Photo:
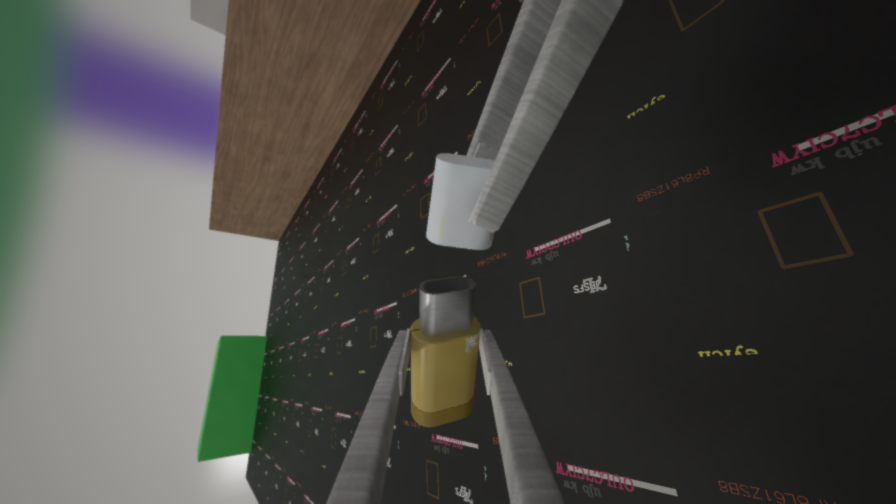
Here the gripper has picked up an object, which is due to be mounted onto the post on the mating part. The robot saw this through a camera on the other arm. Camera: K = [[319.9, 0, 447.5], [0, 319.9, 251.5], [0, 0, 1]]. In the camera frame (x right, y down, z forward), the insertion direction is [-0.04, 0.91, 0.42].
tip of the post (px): [448, 284]
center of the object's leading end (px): [458, 239]
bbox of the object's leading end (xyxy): [426, 229, 491, 250]
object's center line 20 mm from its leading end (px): [467, 193]
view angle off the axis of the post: 60°
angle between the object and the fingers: 25°
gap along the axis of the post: 0.0190 m
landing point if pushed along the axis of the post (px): [456, 279]
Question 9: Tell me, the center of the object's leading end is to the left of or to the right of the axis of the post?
right
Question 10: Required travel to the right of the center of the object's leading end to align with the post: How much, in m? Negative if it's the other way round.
-0.0035
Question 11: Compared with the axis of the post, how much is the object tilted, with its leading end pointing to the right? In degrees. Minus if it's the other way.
-6
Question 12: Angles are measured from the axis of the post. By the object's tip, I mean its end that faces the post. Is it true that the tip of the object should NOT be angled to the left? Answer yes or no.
yes
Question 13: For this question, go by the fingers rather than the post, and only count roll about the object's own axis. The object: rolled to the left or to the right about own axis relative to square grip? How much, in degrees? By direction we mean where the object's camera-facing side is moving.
15° left
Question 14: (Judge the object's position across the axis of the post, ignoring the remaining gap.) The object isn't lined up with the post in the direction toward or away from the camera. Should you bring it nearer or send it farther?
Nearer
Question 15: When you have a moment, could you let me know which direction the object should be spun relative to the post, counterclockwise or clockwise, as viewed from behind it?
Counterclockwise
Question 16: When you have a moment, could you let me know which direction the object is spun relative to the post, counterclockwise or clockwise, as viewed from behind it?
Clockwise
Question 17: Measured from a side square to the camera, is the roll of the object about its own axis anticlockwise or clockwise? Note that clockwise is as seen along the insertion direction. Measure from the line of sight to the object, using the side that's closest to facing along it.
anticlockwise
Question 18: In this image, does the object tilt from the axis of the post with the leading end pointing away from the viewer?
yes
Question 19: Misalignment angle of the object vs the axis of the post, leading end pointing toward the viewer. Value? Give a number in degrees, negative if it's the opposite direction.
-5
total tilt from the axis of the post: 8°
